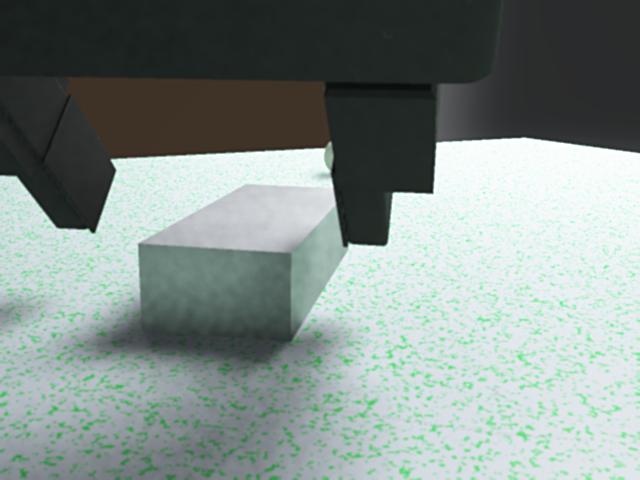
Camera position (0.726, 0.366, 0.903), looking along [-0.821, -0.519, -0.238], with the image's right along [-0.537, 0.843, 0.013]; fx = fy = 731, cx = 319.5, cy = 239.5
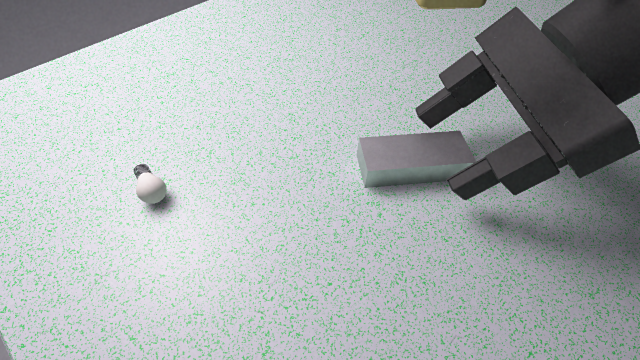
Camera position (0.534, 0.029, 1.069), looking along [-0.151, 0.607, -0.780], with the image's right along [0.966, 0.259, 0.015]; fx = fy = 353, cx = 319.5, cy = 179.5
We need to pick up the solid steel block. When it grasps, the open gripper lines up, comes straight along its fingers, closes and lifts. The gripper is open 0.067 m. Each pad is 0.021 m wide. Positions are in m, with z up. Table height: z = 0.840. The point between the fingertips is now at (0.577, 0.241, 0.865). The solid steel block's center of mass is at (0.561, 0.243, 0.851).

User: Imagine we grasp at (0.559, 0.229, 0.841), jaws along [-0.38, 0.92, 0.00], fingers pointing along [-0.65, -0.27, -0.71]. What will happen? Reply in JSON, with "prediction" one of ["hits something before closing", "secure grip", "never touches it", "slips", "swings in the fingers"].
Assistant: {"prediction": "hits something before closing"}
